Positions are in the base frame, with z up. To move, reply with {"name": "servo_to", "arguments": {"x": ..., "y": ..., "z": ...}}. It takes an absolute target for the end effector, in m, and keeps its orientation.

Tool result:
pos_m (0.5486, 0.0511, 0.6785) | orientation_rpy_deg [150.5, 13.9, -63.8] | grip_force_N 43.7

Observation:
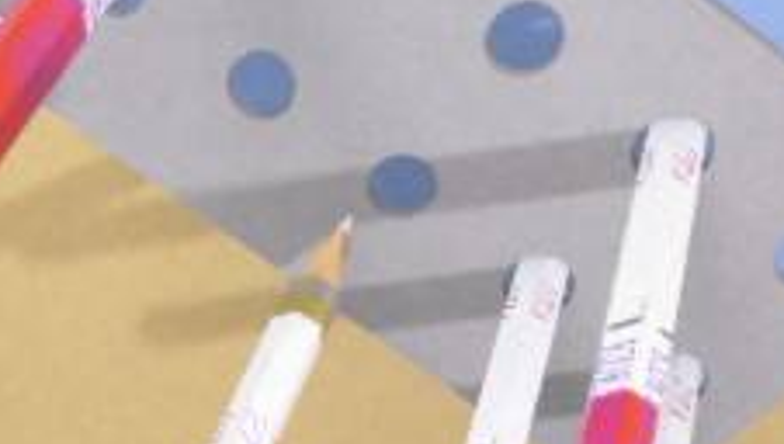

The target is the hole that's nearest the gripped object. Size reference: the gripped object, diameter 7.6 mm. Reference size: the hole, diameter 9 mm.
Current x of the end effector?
0.5486
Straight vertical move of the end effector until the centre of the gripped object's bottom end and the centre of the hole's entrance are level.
{"name": "servo_to", "arguments": {"x": 0.5486, "y": 0.0511, "z": 0.6783}}
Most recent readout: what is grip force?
43.7 N
